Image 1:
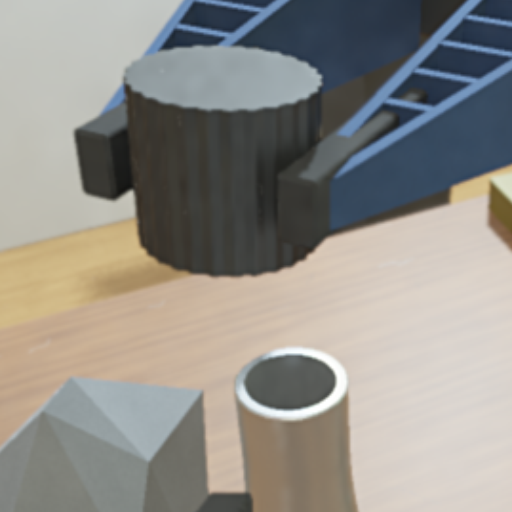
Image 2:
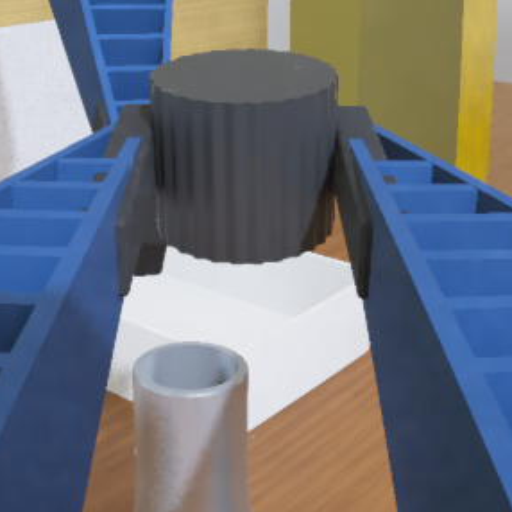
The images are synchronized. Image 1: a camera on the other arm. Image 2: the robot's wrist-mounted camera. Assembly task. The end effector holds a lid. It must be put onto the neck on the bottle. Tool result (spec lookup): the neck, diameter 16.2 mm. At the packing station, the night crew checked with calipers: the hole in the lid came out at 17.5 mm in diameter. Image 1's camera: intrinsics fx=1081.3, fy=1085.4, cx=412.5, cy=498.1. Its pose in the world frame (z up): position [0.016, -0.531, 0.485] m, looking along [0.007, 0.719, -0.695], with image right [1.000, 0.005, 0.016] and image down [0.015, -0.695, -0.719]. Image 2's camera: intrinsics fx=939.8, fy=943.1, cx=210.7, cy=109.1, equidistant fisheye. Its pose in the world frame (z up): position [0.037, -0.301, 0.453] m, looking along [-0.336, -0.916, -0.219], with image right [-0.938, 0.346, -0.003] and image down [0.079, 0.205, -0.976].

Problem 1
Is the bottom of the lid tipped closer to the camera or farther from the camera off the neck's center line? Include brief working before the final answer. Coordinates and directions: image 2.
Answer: If it were straight, the lid would be seen about 70° from end-on
It's seen about 64° from end-on
Its tail end leans 70 - 64 = 6° closer to the camera, so its bottom points farther from the camera
Answer: Farther
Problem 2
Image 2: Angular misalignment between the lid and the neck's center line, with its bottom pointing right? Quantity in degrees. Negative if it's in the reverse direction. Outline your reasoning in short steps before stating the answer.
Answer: Bottom at [245, 222]
20 mm back along its center line: [243, 75]
If it were straight, that would be at [246, 70]
The difference has a component of 2.8 px left
At about 8.07 px/mm, that's 2.8 / 8.07 = 0.3 mm
Its tail end leans asin(0.3 / 20) = 1° that way, so its bottom points right
Answer: +1
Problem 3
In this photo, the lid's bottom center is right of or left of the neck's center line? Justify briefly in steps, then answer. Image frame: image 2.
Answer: Bottom at [245, 222], neck at [190, 366]
Gap along the axis ≈ 21.2 mm
Pushed straight on, it lands at [243, 367]
Its miss has a component of 53.6 px right
Scale that way ≈ 7.25 px/mm
Offset = 53.6 / 7.25 = 7.4 mm
Answer: Right
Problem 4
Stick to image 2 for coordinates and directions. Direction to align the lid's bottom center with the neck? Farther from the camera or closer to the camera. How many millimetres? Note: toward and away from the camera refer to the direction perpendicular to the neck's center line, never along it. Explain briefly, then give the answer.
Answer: Image 2: bottom at [245, 222], neck at [190, 366]
Image 1: bottom at [229, 236], neck at [291, 381]
Let g be the gap along the axis, d the offset away from image 2's camera, and s the offset to the right in image 2
s ≈ 7.4 mm
In image 2 it looks 18.5 mm out along the axis: 0.88 g + 0.47 d - 0.02 s = 18.5
In image 1 it looks 19.1 mm out along the axis: 0.79 g - 0.54 d + 0.29 s = 19.1
Solving: g = 21.3 mm, d = -0.2 mm
Answer: Farther, 0.2 mm
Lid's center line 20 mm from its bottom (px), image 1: [223, 77]
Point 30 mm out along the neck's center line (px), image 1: [275, 185]
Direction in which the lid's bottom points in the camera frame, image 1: [-0.07, 0.78, 0.62]
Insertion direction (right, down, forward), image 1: [-0.02, 0.72, 0.69]
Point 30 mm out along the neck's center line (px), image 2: [187, 157]
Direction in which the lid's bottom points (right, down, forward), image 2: [0.02, 0.95, 0.32]
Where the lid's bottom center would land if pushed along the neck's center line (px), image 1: [244, 368]
